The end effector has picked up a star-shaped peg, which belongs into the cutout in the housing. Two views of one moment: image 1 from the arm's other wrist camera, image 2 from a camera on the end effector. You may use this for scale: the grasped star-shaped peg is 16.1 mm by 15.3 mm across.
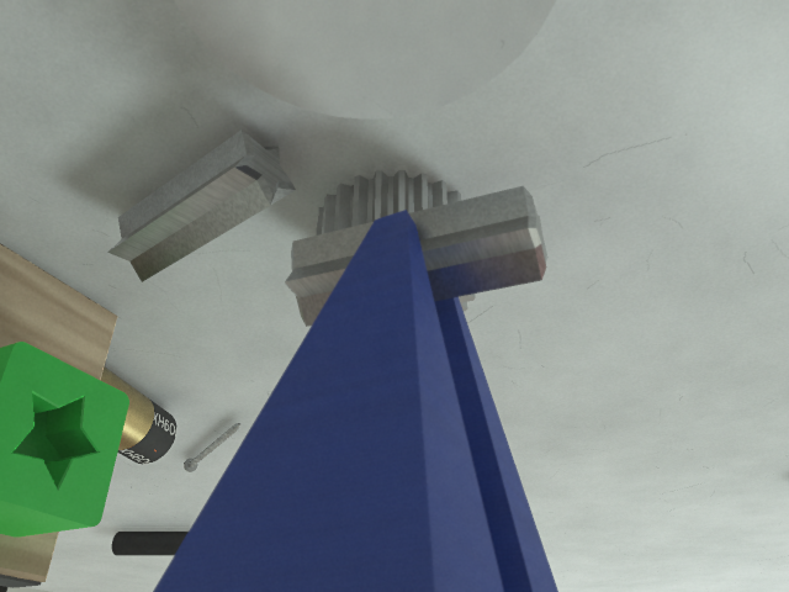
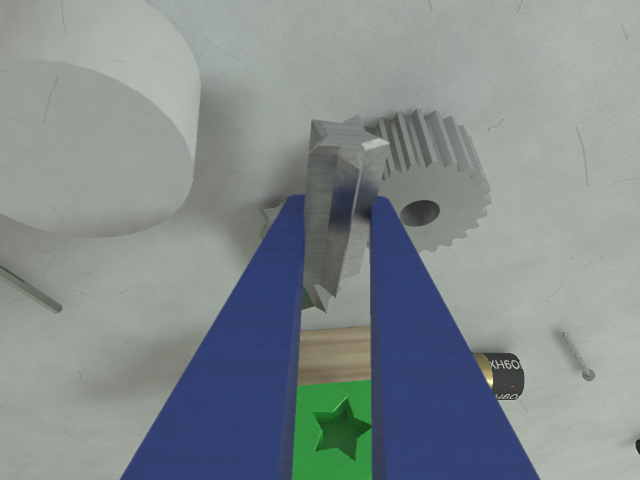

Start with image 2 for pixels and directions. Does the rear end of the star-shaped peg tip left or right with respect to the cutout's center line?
right

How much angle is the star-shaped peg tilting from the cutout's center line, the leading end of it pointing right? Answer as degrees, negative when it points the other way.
-5.0

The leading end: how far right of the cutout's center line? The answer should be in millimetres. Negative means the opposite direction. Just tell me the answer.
-5.4

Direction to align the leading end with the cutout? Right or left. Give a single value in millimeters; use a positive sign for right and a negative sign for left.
+5.4

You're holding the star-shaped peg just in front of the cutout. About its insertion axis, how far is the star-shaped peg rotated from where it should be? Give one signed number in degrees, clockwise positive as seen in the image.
+7.0°

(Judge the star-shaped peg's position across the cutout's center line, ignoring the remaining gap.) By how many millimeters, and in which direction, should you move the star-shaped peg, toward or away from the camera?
18.5 mm toward the camera

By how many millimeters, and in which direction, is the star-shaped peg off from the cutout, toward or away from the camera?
18.5 mm away from the camera

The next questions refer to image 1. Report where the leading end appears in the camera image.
(300, 285)

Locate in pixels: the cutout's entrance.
(59, 435)

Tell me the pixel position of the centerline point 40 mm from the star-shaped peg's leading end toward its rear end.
(509, 240)

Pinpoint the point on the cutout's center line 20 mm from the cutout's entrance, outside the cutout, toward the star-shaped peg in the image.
(130, 420)

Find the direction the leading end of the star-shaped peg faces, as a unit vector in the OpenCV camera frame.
[-0.93, 0.19, 0.30]

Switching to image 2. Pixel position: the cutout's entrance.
(340, 428)

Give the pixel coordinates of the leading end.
(325, 272)

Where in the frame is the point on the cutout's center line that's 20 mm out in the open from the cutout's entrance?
(341, 404)

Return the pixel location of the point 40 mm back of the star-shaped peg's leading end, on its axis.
(343, 156)

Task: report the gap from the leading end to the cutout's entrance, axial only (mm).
60.1 mm

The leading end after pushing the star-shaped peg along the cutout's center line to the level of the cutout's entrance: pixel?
(325, 373)

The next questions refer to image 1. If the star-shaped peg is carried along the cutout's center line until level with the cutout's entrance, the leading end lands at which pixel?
(72, 349)

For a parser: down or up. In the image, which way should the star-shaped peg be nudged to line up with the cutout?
down
